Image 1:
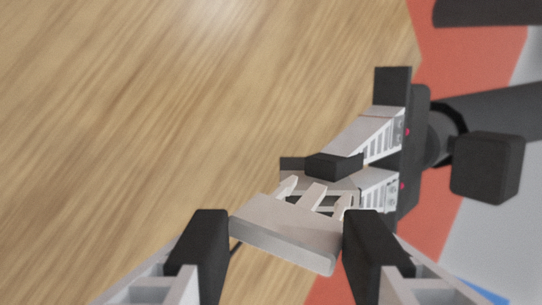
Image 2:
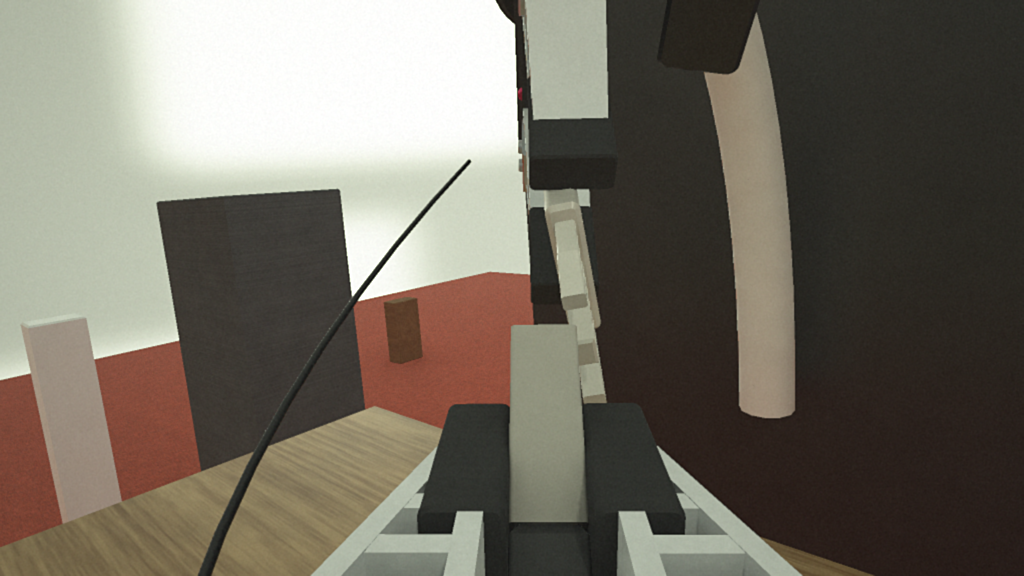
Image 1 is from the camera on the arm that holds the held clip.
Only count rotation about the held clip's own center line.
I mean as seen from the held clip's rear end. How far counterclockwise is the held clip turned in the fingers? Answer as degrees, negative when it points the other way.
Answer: -11
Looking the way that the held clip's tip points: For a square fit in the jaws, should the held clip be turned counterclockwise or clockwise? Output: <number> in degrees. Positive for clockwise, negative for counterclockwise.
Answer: -11
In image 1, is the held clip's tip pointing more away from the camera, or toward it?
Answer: Away
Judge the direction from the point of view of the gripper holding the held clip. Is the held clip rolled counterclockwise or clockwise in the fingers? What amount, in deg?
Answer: Clockwise, 11°
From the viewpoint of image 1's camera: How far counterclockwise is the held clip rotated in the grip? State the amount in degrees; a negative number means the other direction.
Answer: -11
